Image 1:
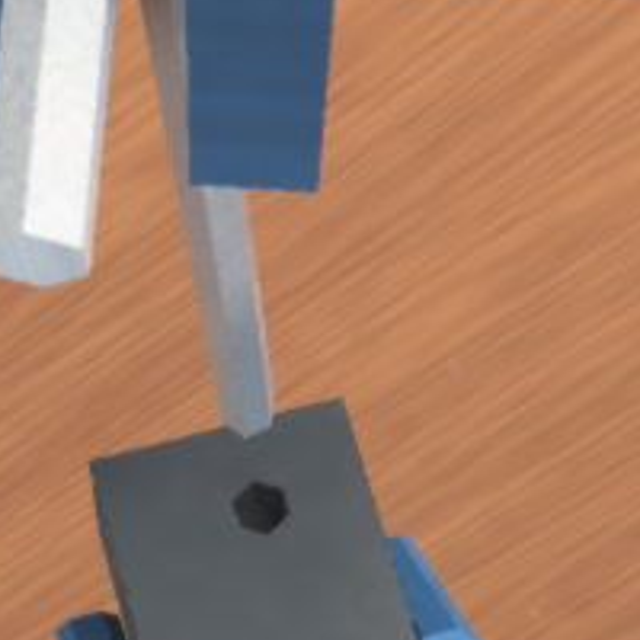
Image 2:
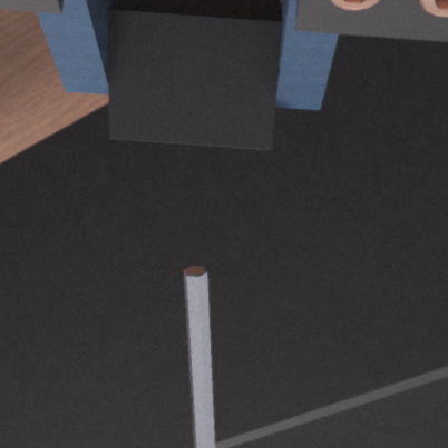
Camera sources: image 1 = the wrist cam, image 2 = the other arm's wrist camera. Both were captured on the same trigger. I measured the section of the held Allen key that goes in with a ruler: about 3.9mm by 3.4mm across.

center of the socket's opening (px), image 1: x=260, y=506
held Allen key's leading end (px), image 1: x=248, y=412
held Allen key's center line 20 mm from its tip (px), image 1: x=226, y=281
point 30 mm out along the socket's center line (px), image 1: x=269, y=338
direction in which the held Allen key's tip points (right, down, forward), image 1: [0.09, 0.24, 0.97]
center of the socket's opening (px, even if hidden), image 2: x=188, y=109
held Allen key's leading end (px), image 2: x=195, y=270
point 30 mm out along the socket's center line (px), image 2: x=182, y=287
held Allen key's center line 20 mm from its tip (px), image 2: x=200, y=372
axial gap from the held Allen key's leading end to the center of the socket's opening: 25.2 mm
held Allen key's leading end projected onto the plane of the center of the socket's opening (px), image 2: x=201, y=115
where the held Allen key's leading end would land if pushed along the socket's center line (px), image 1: x=243, y=543
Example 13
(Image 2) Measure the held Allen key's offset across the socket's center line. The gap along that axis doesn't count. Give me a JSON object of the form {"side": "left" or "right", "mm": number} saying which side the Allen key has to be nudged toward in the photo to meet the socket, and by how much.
{"side": "left", "mm": 1.9}
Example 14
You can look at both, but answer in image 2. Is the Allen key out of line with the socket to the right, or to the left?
right
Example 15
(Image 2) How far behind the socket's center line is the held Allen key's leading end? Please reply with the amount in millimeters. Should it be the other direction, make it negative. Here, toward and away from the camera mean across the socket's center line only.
-2.8
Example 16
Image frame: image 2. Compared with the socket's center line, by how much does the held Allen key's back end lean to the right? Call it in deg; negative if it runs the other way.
5
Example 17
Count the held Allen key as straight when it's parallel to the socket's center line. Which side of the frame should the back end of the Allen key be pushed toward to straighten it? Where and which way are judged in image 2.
Left
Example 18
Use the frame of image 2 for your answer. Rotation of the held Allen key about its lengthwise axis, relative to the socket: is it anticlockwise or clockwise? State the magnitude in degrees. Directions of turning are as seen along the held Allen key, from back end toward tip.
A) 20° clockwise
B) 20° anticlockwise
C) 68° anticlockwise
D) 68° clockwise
A
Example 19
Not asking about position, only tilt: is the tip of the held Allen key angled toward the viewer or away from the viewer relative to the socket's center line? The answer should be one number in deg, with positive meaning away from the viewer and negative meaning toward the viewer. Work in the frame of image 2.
0
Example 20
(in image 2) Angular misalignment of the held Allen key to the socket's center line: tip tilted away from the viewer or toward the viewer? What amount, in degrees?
0°
